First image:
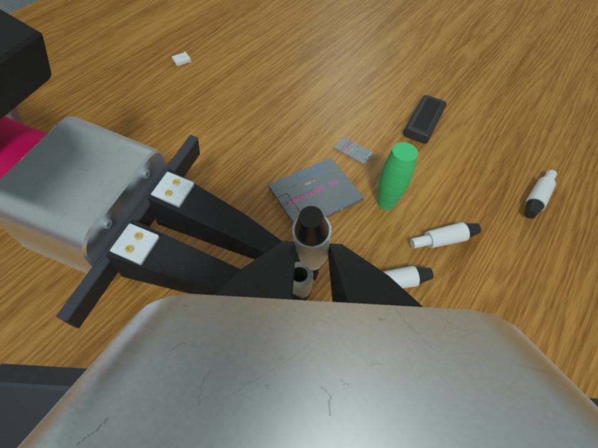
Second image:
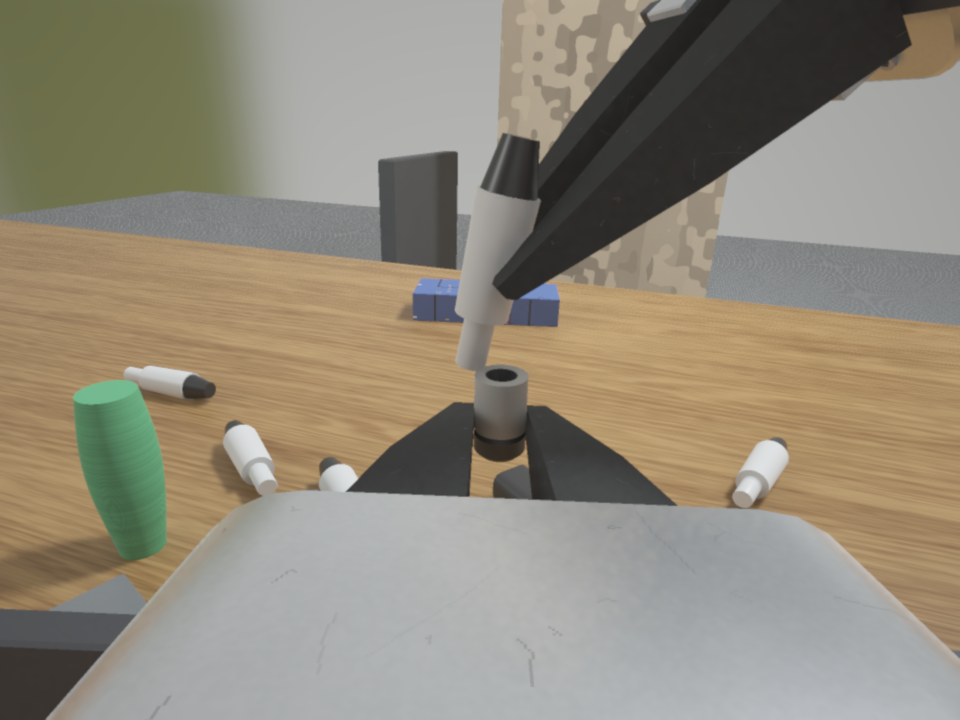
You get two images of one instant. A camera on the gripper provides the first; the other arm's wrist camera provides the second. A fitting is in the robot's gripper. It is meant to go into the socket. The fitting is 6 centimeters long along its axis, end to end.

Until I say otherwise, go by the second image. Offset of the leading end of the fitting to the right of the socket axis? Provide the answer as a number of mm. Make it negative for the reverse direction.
-8.6
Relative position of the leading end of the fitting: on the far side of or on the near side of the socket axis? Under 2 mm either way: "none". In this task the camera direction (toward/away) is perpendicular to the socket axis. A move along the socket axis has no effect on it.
Far side
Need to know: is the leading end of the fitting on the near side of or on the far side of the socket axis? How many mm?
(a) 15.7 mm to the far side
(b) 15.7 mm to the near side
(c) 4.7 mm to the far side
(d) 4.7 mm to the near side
c
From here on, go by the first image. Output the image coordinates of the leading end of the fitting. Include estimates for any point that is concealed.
(313, 262)
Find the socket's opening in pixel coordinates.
(299, 274)
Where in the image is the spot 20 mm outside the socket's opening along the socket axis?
(300, 256)
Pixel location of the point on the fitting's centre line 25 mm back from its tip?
(312, 247)
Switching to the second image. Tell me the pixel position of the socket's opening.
(501, 375)
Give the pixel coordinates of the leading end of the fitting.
(470, 364)
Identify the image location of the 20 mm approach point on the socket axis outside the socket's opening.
(503, 303)
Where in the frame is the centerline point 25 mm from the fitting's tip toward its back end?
(489, 278)
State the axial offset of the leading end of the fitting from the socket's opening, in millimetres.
0.9 mm
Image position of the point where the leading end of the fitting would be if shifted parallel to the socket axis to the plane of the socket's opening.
(470, 367)
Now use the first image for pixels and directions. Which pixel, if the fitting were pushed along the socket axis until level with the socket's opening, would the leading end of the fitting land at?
(313, 263)
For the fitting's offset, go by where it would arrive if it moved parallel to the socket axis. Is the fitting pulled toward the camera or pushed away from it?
pushed
